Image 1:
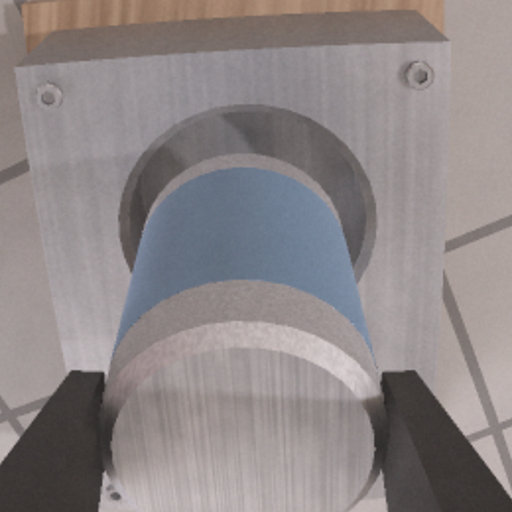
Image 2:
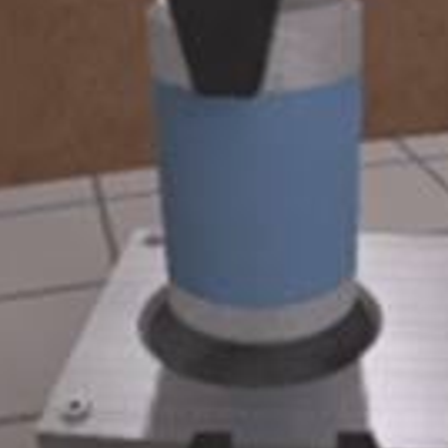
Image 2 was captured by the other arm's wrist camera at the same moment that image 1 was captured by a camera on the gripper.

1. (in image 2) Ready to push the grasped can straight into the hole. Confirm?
Yes. It's lined up and straight, so slide it straight in.
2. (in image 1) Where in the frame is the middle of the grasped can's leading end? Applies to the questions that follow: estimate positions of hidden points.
(243, 243)
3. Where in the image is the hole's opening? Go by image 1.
(247, 229)
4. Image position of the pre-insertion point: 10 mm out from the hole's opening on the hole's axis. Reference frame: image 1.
(248, 254)
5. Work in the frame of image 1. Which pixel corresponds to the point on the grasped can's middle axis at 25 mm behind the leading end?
(243, 317)
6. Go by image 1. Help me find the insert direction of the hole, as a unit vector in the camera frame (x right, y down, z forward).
[0.00, -0.42, 0.91]
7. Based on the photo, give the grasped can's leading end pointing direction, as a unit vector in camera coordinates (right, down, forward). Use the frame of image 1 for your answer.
[0.00, -0.42, 0.91]
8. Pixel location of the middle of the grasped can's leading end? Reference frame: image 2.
(262, 299)
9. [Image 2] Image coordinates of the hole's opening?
(260, 316)
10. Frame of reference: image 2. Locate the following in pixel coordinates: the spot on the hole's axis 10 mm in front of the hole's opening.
(258, 269)
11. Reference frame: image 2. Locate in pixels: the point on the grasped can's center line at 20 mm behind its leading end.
(259, 200)
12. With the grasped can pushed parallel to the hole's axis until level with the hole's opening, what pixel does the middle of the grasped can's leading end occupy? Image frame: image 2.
(263, 318)
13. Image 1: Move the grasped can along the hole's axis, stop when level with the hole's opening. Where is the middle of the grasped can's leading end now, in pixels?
(243, 233)
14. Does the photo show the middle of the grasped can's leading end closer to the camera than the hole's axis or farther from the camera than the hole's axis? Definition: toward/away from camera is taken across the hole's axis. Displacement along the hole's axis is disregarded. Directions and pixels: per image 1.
Farther
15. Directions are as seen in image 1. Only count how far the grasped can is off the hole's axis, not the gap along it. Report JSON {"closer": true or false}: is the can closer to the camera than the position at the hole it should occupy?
{"closer": false}
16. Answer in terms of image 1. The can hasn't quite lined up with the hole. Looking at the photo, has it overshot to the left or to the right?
It has overshot to the left.
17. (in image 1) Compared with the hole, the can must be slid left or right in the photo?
Right
